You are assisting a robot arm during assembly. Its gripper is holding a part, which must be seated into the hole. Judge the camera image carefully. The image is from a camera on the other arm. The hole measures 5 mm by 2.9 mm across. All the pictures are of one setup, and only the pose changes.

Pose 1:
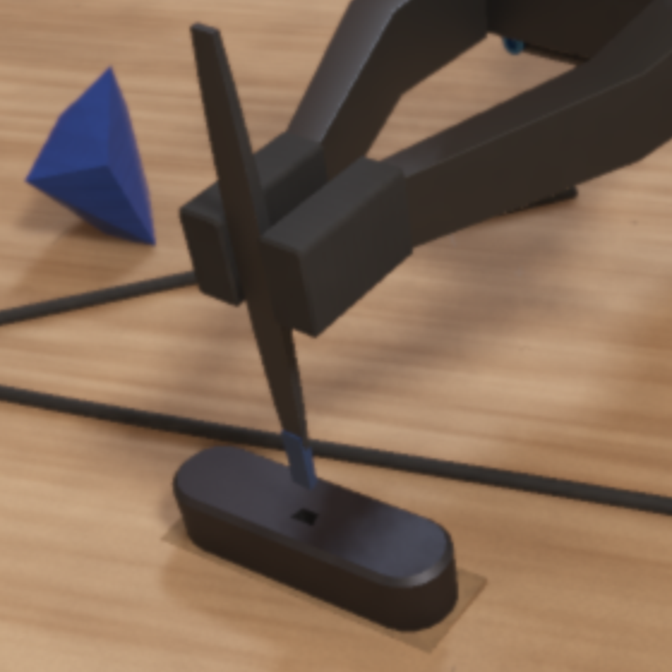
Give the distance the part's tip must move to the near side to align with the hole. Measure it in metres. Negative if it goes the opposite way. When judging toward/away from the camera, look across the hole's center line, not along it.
0.0001
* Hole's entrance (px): (306, 516)

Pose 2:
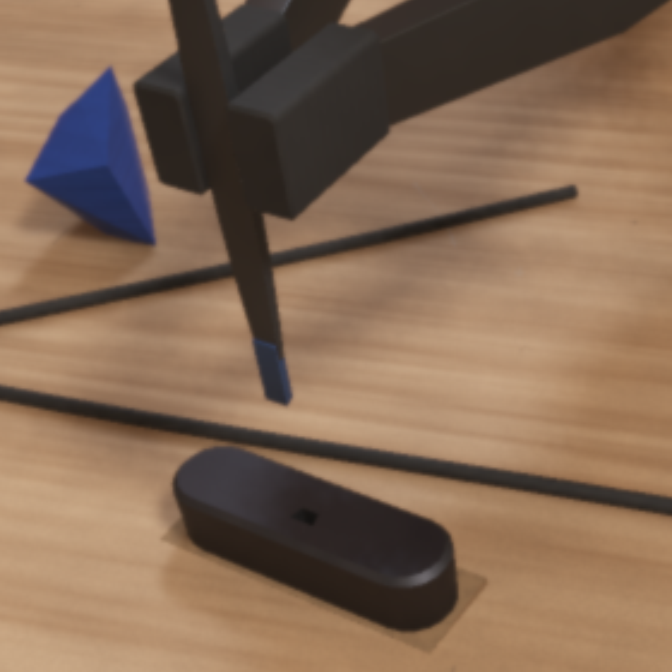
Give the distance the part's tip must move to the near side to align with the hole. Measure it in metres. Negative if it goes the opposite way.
-0.0018
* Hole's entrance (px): (306, 516)

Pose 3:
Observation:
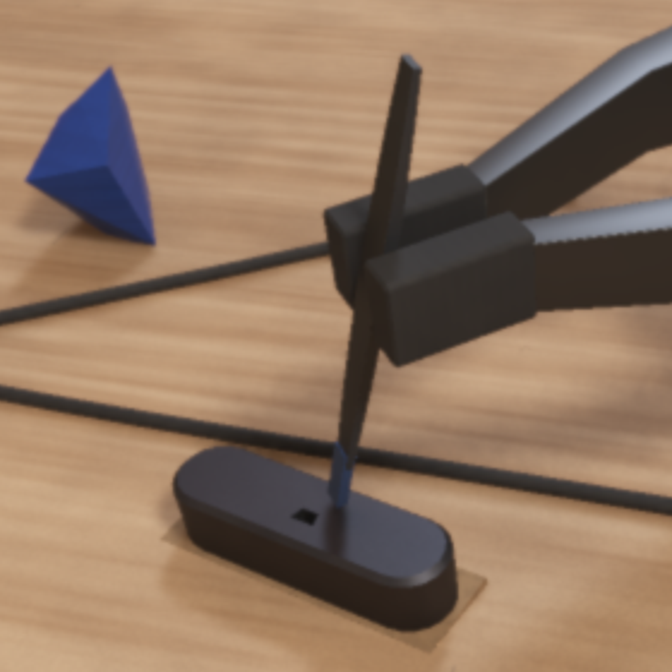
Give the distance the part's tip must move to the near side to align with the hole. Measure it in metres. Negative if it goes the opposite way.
0.0014
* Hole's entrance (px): (306, 516)

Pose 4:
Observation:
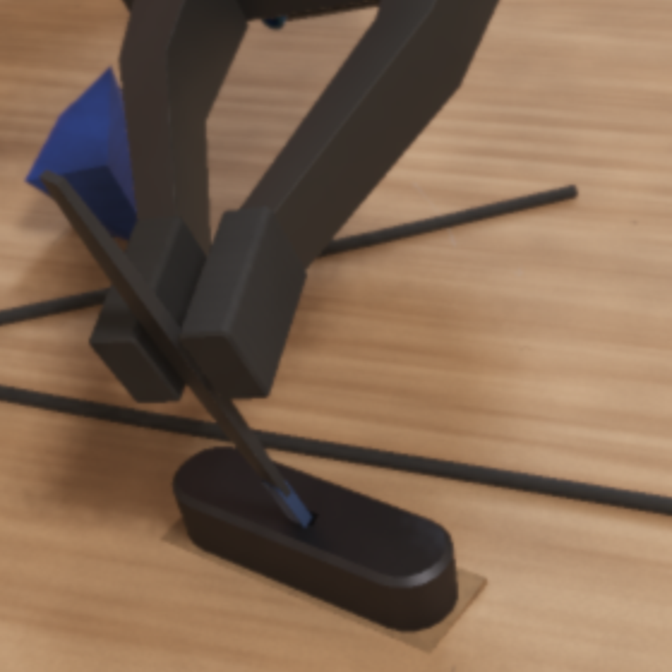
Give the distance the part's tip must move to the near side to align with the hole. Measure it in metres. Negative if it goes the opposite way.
-0.0009
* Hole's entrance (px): (306, 516)

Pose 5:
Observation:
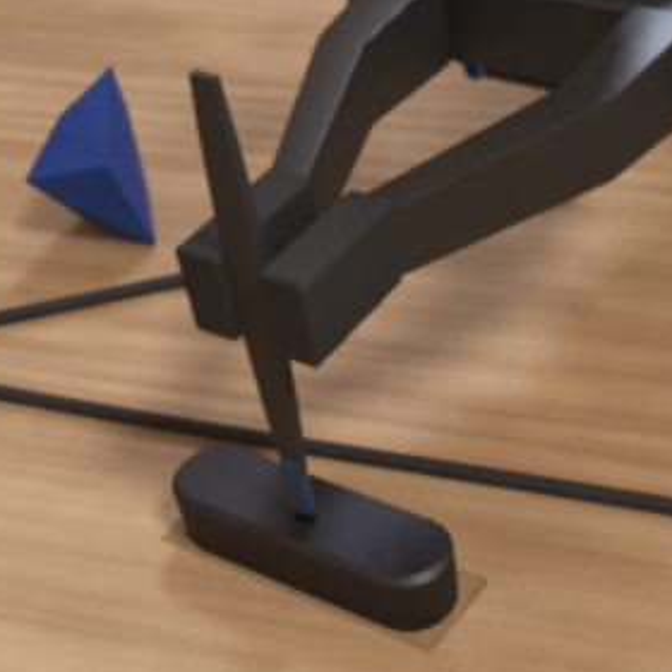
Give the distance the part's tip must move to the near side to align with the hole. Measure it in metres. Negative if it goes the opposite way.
0.0000
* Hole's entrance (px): (306, 516)
